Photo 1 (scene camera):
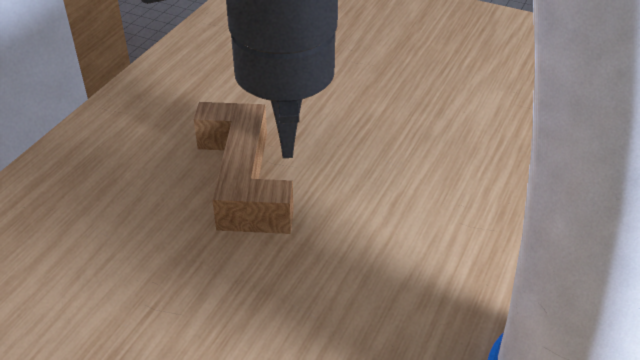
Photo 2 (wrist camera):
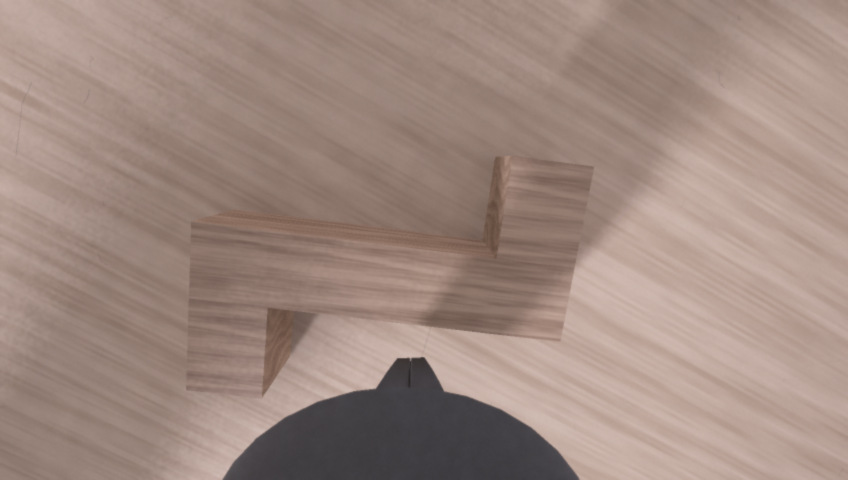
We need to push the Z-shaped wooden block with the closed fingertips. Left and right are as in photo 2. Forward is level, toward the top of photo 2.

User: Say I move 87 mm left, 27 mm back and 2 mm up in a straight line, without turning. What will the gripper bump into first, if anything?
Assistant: Nothing
